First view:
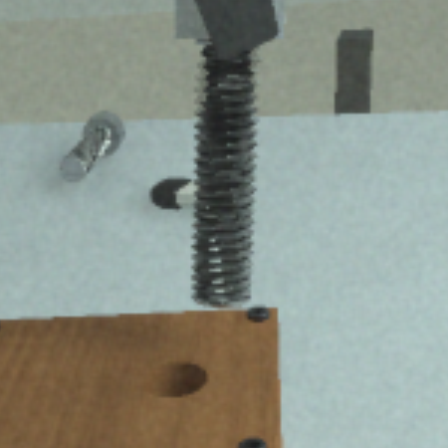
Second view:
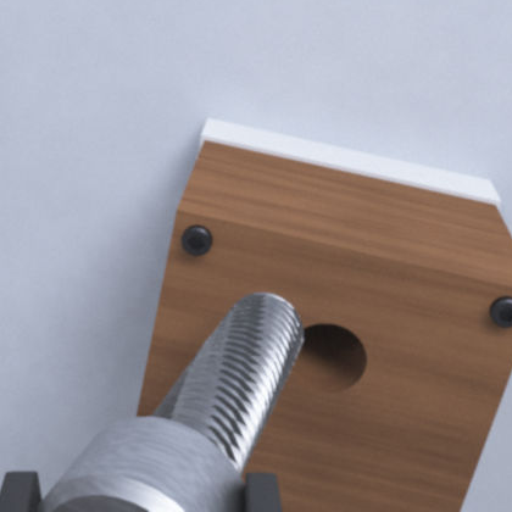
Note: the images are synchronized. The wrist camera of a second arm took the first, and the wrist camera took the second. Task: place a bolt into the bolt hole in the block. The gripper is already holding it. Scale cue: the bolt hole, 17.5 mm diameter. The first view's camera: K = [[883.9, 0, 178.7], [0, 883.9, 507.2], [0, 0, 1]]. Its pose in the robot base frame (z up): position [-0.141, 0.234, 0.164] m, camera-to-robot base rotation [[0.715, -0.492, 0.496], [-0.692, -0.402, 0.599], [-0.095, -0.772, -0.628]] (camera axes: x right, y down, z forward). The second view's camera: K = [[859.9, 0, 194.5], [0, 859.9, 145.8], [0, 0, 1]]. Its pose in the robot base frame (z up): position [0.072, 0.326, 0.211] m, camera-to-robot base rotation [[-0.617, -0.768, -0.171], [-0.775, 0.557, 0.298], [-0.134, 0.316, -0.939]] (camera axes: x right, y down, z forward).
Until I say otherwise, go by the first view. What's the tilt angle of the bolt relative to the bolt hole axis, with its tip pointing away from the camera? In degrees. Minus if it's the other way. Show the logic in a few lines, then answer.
If it were straight, the bolt would be seen about 64° from end-on
It's seen about 75° from end-on
Its rear end leans 75 - 64 = 11° further from the camera, so its tip points nearer to the camera
Final answer: -11
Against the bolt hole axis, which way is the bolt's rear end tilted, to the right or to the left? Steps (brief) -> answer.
Tip at [221, 299]
50 mm back along its center line: [227, 87]
If it were straight, that would be at [206, 95]
The difference has a component of 23.2 px to the right
At about 4.38 px/mm, that's 23.2 / 4.38 = 5.3 mm
Its rear end leans asin(5.3 / 50) = 6° that way, so its tip points to the left
Final answer: Right
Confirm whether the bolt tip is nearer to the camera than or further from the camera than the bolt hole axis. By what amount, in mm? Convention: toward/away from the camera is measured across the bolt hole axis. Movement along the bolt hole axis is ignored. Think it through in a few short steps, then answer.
The first view: tip at [221, 299], bolt hole at [174, 379]
The second view: tip at [265, 328], bolt hole at [325, 358]
Let g be the gap along the axis, d the offset away from the first view's camera, and s the offset to the right in the first view
s ≈ 14.0 mm
In the first view it looks 19.0 mm out along the axis: 0.86 g + 0.51 d - 0.02 s = 19.0
In the second view it looks -11.7 mm across the axis (right is positive): -0.99 d + 0.13 s = -11.7
Solving: g = 14.3 mm, d = 13.7 mm
Final answer: Further, 13.7 mm
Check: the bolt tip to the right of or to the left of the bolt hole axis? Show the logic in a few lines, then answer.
Tip at [221, 299], bolt hole at [174, 379]
Gap along the axis ≈ 14.3 mm
Pushed straight in, it lands at [224, 348]
Its miss has a component of 52.8 px to the right
Scale that way ≈ 3.78 px/mm
Offset = 52.8 / 3.78 = 14.0 mm
Final answer: Right
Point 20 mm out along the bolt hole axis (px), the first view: [166, 309]
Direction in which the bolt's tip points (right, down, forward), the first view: [-0.01, 0.88, 0.47]
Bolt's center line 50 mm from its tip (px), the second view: [185, 463]
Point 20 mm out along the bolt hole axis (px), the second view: [326, 415]
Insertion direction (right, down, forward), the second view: [0.13, -0.32, 0.94]
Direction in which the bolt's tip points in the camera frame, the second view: [0.31, -0.19, 0.93]
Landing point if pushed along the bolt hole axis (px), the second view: [269, 293]
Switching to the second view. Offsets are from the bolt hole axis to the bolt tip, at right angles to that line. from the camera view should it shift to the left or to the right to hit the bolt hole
to the right
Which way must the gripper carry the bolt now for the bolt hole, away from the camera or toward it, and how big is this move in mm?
Away from the camera, 14.9 mm.
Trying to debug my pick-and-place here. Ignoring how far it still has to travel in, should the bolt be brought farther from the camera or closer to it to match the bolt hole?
Farther
